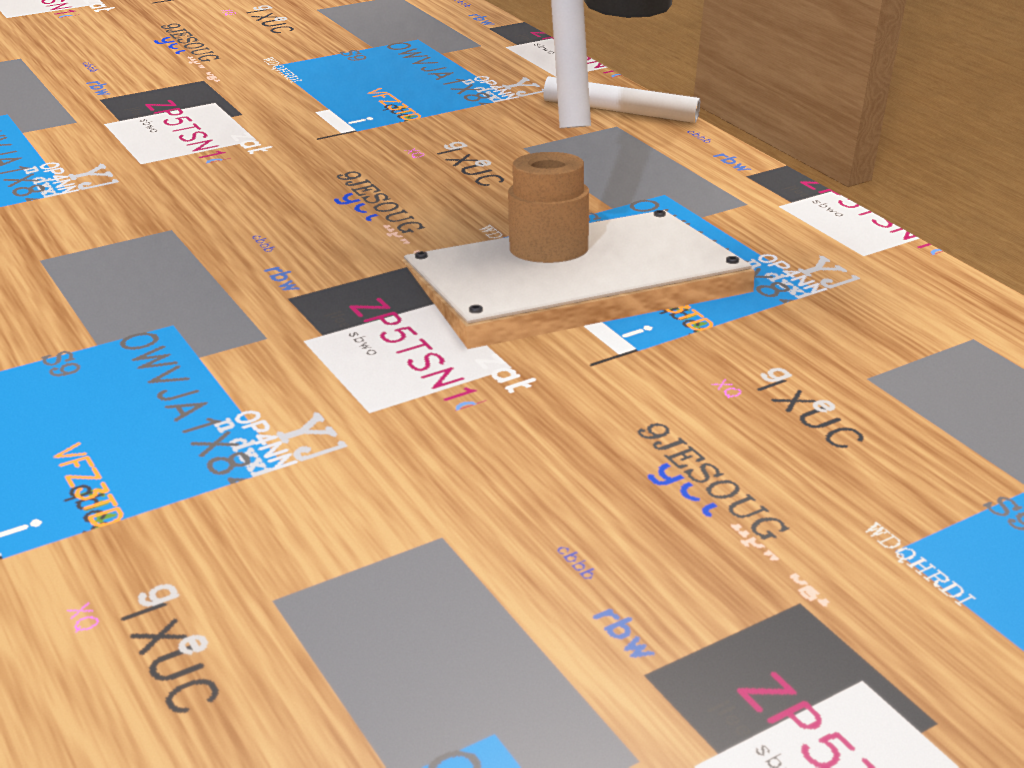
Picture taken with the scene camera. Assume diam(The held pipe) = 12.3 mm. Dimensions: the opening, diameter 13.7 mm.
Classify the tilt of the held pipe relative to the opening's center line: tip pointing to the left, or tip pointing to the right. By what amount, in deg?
Right, 3.5 degrees

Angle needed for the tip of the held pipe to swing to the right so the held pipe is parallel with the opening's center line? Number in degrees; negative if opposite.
-3.5

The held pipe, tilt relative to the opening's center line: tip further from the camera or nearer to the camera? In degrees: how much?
Nearer, 18.8 degrees

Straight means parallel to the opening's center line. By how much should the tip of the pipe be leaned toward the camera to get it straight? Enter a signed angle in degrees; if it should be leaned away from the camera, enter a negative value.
-18.8°
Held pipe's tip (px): [575, 126]
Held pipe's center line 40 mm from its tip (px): [568, 21]
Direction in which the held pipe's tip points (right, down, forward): [0.07, 0.99, 0.14]
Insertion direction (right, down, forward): [0.02, 0.89, 0.46]

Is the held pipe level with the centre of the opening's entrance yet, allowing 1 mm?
No
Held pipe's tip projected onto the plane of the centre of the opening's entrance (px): [575, 162]
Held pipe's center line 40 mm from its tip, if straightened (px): [575, 23]
